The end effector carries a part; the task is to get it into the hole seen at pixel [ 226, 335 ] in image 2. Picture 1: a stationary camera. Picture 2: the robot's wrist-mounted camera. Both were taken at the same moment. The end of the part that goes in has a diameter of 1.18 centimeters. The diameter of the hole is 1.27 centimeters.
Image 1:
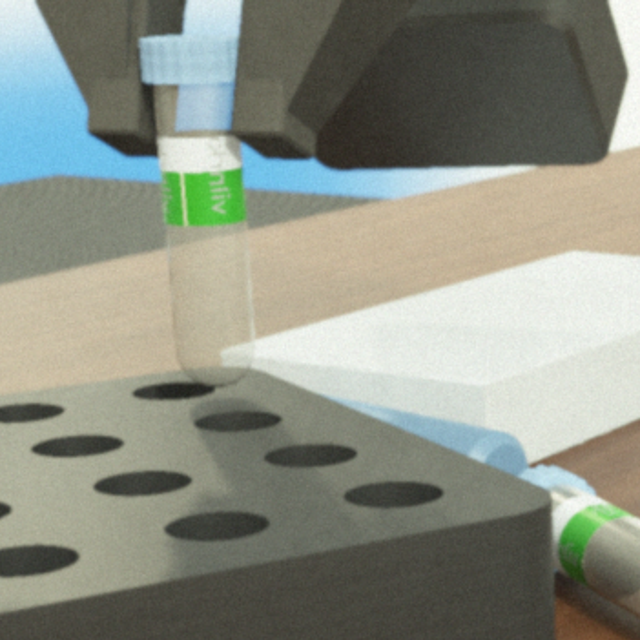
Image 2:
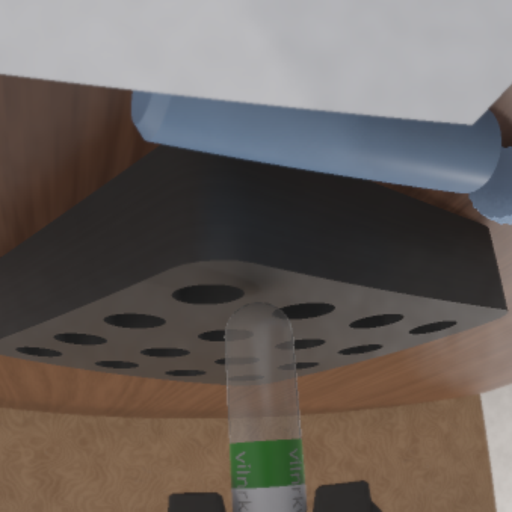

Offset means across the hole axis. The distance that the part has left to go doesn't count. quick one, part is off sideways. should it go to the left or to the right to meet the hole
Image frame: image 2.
to the left

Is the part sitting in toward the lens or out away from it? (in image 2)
in

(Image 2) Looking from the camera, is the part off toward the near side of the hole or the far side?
Near side
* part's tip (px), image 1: [218, 386]
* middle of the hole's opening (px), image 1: [77, 446]
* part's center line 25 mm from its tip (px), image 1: [205, 218]
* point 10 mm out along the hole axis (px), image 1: [70, 374]
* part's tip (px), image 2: [256, 303]
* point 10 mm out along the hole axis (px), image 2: [227, 378]
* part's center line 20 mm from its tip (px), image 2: [263, 414]
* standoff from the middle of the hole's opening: 2 mm
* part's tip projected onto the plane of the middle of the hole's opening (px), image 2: [256, 295]
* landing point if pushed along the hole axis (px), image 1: [219, 396]

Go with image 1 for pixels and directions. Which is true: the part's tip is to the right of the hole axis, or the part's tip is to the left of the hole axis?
right

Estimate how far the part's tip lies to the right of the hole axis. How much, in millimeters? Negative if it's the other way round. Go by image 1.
21

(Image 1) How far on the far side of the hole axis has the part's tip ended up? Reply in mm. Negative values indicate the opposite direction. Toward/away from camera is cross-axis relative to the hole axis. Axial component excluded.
25

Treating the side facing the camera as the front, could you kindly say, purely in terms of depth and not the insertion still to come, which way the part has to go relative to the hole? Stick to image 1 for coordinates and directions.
Toward the front
